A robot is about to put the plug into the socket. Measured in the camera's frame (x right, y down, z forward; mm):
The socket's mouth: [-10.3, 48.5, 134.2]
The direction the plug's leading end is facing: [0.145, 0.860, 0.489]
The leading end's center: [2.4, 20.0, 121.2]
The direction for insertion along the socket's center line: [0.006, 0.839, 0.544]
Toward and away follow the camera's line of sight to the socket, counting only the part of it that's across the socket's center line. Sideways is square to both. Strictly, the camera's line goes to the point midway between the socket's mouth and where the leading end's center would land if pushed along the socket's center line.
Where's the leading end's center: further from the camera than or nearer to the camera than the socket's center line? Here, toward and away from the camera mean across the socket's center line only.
further
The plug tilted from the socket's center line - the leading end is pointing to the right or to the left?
right
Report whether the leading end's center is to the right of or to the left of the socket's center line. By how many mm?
13 mm right
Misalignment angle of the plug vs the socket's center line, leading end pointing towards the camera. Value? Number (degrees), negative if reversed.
4
